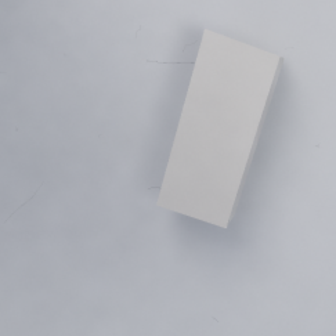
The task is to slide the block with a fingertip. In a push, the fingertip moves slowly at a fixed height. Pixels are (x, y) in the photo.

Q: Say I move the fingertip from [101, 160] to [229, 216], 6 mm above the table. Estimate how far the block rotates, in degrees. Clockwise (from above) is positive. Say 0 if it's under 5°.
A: -41
